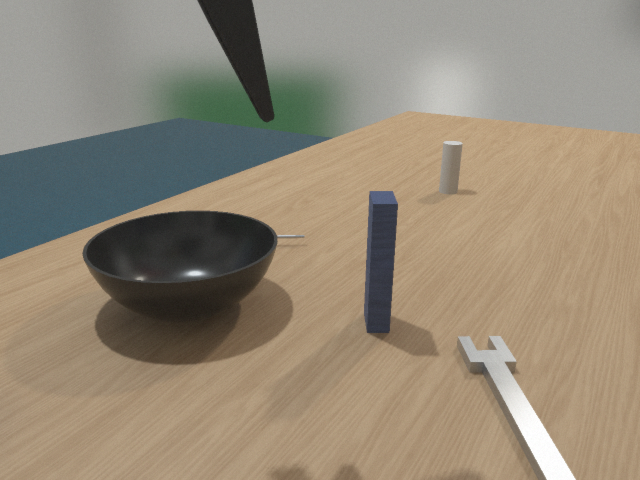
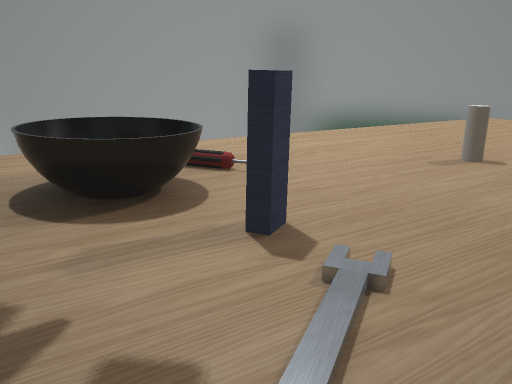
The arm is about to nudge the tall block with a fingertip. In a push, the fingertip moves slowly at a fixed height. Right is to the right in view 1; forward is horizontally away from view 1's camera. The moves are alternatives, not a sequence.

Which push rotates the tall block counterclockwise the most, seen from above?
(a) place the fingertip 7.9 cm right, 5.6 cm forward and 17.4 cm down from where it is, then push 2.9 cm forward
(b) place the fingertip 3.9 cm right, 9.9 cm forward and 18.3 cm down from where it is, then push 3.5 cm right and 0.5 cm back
(b)
